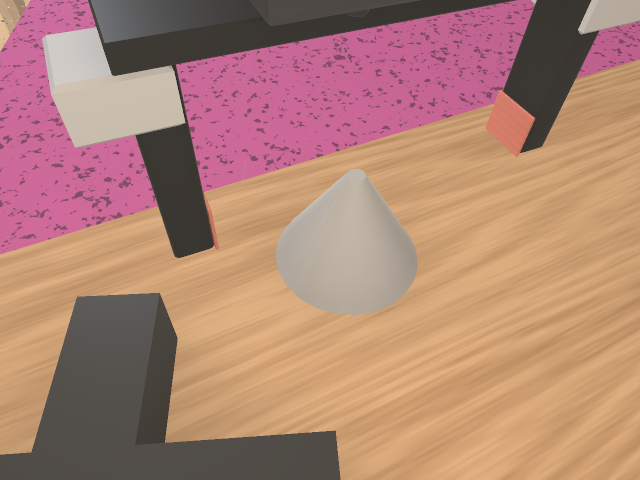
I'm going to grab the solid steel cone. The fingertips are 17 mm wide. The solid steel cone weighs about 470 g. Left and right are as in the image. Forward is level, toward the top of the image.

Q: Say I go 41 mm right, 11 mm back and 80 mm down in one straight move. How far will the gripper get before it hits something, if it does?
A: About 78 mm
